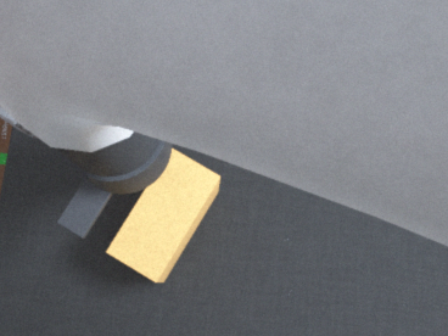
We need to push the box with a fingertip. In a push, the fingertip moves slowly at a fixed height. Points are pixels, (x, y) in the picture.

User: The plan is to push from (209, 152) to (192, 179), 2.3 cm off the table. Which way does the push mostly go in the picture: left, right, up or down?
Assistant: down

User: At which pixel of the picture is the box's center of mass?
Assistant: (167, 219)

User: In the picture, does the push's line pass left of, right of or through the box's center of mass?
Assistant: Through it

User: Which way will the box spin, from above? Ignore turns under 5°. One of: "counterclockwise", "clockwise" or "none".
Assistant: none
